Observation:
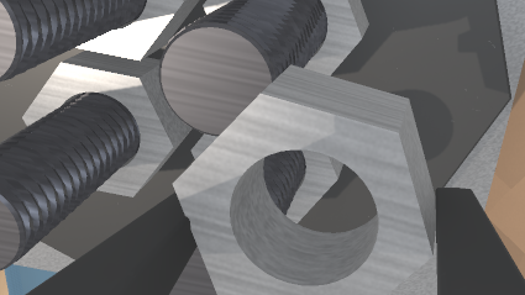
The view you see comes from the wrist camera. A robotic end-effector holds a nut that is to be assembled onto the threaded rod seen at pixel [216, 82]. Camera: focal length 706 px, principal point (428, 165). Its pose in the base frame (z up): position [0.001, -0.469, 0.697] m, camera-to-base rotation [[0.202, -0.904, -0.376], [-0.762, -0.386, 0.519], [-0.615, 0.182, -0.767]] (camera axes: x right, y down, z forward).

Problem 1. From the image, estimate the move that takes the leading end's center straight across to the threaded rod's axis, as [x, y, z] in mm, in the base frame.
[10.9, 19.7, 15.2]
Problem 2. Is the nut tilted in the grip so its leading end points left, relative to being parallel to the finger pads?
no
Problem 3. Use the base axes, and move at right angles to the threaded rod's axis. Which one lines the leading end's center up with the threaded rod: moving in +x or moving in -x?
+x
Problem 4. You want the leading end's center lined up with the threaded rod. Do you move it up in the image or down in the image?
up
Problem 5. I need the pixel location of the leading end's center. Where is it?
(327, 175)
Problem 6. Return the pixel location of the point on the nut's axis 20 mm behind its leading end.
(304, 219)
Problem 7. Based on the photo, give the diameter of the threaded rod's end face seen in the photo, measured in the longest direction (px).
116 px
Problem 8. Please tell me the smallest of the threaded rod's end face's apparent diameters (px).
102 px
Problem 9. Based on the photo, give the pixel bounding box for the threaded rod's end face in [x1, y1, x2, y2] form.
[161, 27, 272, 134]
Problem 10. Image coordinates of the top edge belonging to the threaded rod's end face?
(210, 27)
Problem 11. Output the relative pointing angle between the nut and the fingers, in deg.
3°
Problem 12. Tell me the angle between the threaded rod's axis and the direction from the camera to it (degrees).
24°
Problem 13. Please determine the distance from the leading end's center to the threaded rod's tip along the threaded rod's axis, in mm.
8.8 mm
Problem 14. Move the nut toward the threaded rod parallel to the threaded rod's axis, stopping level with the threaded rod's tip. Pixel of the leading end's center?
(333, 158)
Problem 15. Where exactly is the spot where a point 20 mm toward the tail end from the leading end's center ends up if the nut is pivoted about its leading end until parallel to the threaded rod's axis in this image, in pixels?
(308, 222)
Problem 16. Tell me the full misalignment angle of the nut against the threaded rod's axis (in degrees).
2°
